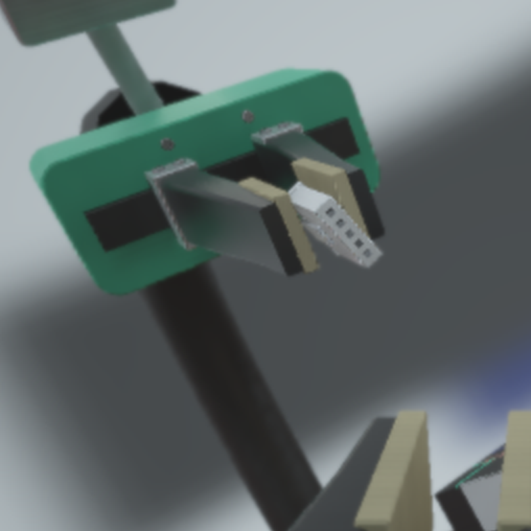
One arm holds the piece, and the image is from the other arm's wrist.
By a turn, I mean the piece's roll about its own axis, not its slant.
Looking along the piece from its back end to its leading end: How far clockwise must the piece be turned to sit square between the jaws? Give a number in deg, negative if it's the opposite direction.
-22
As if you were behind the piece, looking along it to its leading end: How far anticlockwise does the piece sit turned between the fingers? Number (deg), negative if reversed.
-22
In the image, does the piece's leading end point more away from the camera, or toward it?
Toward
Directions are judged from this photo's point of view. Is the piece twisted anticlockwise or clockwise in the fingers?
Anticlockwise
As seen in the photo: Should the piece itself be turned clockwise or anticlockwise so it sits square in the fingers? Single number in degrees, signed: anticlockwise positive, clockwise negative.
-22
